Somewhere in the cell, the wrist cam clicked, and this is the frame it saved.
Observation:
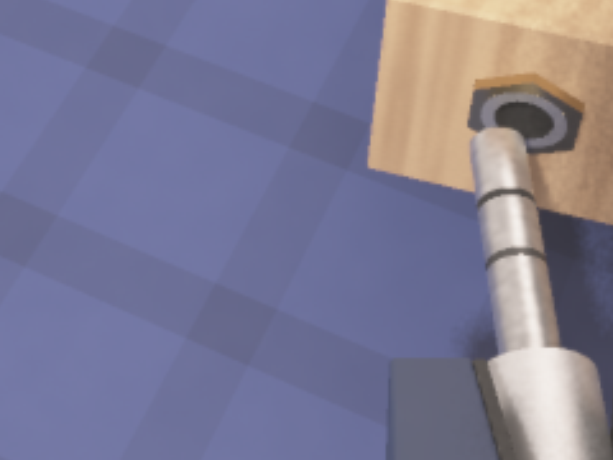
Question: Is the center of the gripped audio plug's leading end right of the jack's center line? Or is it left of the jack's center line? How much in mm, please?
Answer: 3 mm left
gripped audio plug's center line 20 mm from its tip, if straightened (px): [465, 289]
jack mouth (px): [523, 120]
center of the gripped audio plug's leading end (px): [495, 138]
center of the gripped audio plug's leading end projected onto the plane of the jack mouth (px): [499, 116]
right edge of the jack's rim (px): [553, 126]
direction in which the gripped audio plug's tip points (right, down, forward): [0.00, -0.69, 0.72]
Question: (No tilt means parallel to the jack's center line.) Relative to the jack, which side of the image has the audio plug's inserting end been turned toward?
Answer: Left
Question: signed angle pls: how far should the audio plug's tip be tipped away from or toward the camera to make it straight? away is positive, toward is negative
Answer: -2°
